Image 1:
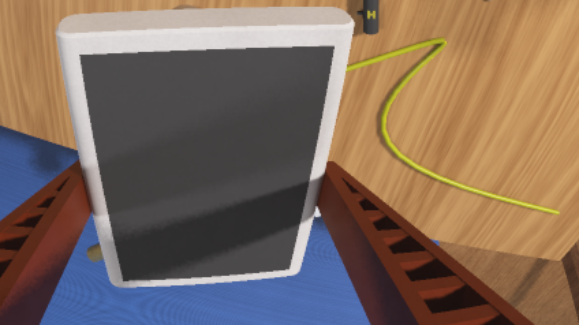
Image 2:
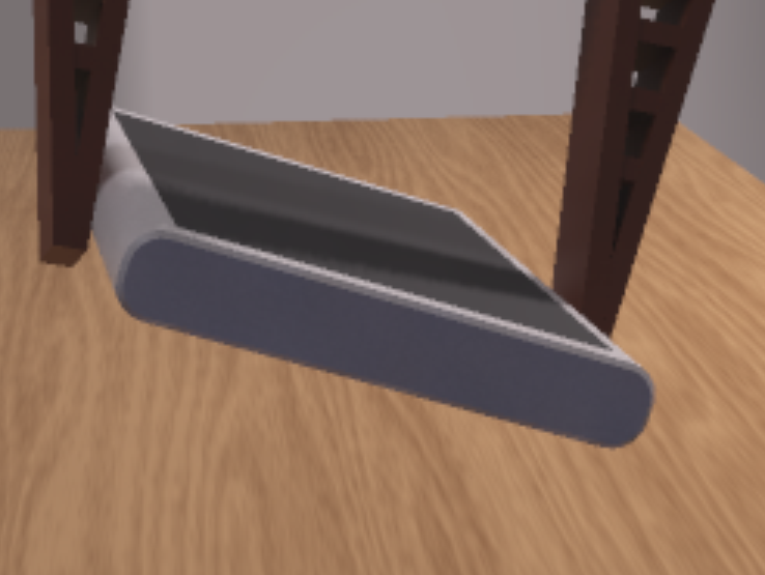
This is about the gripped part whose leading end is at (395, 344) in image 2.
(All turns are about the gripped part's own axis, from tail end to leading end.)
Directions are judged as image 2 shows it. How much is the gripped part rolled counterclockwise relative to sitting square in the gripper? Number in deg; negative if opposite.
-5

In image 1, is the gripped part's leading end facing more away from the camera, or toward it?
Away

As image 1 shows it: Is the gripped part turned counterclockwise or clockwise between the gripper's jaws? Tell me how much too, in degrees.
Counterclockwise, 5°
